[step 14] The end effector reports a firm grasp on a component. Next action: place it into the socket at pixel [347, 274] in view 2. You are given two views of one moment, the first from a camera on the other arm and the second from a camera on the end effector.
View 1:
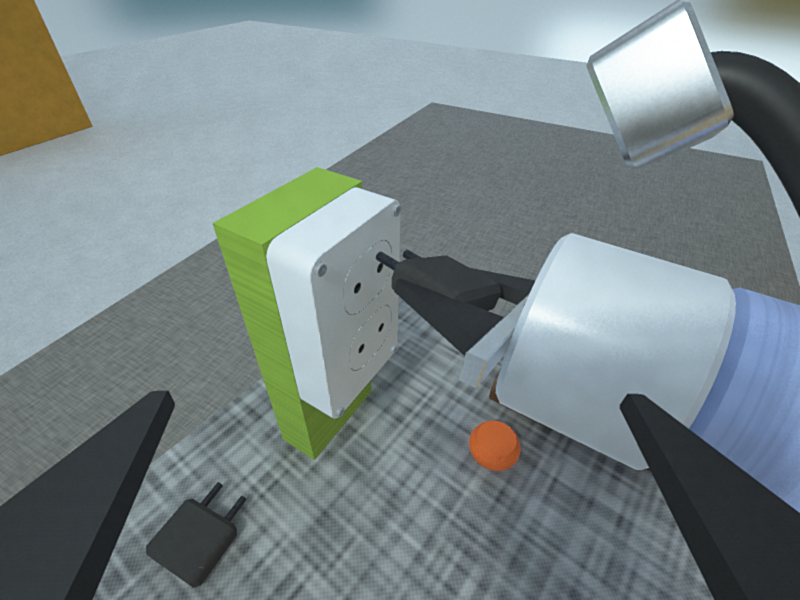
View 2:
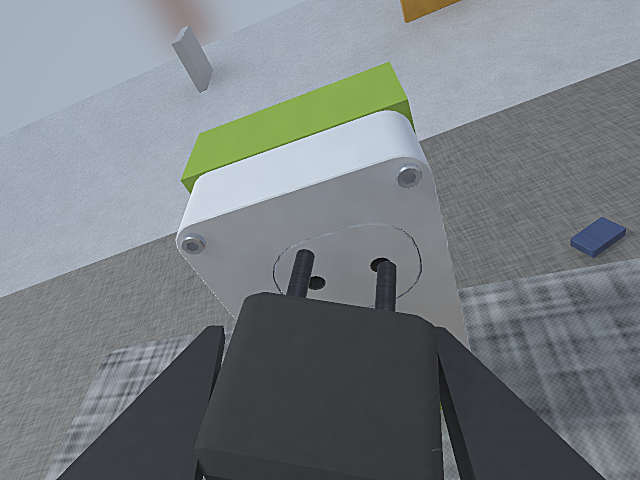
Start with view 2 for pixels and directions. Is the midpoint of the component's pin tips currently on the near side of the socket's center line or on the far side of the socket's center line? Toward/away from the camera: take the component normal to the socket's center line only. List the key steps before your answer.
View 2: leading end at (346, 259), socket at (347, 274)
View 1: leading end at (392, 254), socket at (369, 277)
Let g be the gap along the axis, d the offset away from view 2's camera, and s the offset to the right in view 2
s ≈ 0.1 mm
In view 2 it looks -3.3 mm out along the axis: 0.73 g + 0.69 d = -3.3
In view 1 it looks -13.8 mm across the axis (down is positive): 0.85 d - 0.53 s = -13.8
Solving: g = 10.8 mm, d = -16.2 mm
So: Near side

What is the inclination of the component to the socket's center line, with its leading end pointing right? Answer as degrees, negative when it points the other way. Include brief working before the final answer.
Leading end at (346, 259)
30 mm back along its center line: (328, 383)
If it were straight, that would be at (360, 378)
The difference has a component of 32.1 px left
At about 5.57 px/mm, that's 32.1 / 5.57 = 5.8 mm
Its rear end leans asin(5.8 / 30) = 11° that way, so its leading end points right
So: 11

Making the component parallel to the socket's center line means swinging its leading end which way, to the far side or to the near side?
Far side

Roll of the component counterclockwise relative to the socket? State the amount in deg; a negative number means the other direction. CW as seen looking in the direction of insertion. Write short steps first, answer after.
Across its leading end, its midline runs from (297, 252) to (396, 267)
Matched to the socket, that would run from (300, 265) to (395, 253)
So it's rolled about 23° clockwise
So: -23

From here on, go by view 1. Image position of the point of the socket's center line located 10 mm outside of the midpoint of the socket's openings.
(386, 284)

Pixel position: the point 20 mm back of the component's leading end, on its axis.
(425, 273)

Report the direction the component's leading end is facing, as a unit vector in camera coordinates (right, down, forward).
[-0.72, -0.48, 0.50]

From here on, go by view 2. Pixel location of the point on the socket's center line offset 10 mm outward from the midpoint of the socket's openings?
(350, 302)

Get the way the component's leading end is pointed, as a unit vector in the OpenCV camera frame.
[0.15, -0.71, 0.69]

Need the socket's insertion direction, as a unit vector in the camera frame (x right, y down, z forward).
[-0.03, -0.66, 0.75]

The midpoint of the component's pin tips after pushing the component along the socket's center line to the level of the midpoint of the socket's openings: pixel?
(342, 230)

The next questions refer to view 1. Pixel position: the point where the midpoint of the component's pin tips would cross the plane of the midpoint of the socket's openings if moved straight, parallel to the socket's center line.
(372, 246)

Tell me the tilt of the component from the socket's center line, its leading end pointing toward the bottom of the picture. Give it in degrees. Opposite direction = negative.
-8
